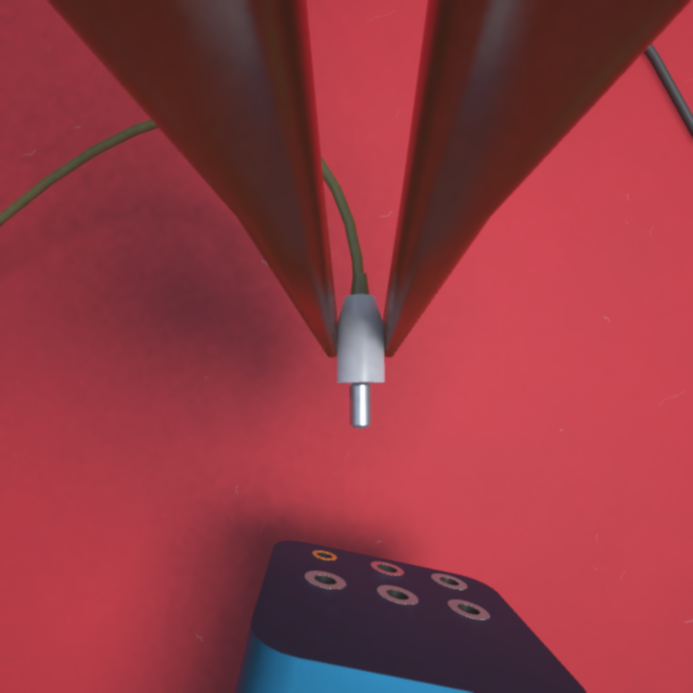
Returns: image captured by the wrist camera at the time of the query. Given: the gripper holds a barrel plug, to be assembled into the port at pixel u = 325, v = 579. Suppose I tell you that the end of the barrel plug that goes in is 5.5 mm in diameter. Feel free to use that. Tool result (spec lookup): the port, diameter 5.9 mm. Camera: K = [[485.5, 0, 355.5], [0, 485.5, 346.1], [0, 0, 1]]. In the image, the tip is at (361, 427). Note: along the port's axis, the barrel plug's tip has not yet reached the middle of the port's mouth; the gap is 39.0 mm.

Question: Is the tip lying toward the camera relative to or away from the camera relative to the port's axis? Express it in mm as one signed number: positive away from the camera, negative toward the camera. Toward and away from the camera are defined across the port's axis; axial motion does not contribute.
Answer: -7.0

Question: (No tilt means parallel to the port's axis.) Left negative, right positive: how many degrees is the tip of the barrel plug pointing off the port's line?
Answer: 13.1°

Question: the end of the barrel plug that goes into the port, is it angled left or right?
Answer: right
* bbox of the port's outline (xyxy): [314, 574, 336, 584]
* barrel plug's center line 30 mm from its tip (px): (360, 306)
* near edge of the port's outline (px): (324, 584)
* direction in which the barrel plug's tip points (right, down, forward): [0.01, 0.99, -0.11]
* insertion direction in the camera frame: [-0.22, 0.97, -0.11]
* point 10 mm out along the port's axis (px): (334, 539)
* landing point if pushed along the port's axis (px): (325, 590)
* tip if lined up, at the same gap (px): (359, 425)
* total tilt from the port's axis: 13.1 degrees
